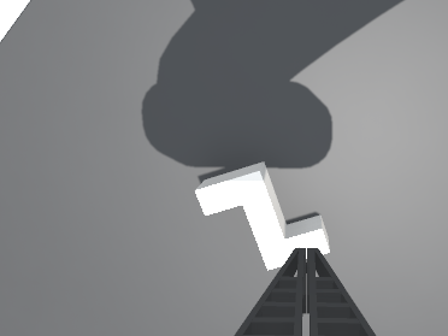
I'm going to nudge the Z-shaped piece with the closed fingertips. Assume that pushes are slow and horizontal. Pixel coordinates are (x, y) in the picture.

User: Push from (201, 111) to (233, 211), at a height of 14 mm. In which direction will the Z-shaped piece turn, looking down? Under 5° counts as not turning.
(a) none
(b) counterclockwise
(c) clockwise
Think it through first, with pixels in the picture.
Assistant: In the picture, it goes mostly down.
The center of mass is at (265, 215).
The push's line passes left of the center of mass.
Pushing down, left of the center of mass, turns it counterclockwise.
Answer: b
